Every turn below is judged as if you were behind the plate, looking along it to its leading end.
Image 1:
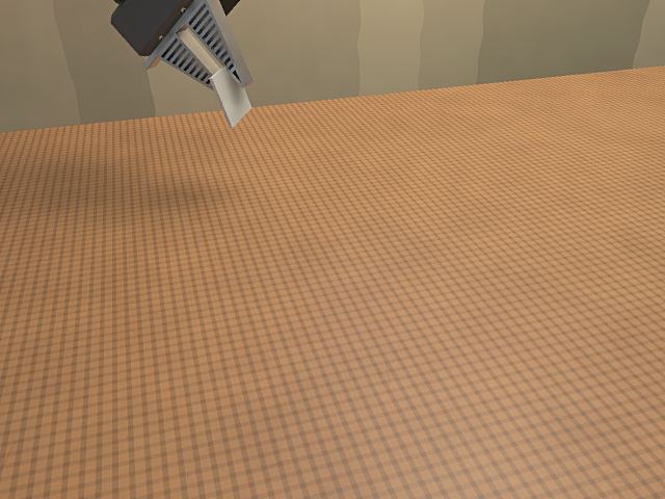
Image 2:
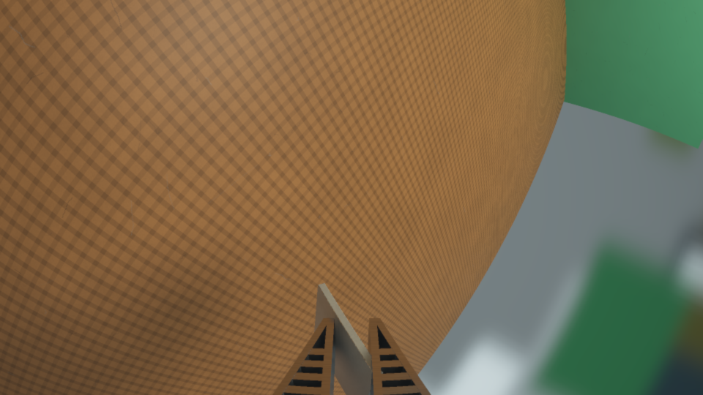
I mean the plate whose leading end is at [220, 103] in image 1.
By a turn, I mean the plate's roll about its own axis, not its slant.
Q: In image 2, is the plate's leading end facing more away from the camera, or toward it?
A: Away
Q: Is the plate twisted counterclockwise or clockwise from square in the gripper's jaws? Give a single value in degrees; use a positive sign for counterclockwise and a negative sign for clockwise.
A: 28.6
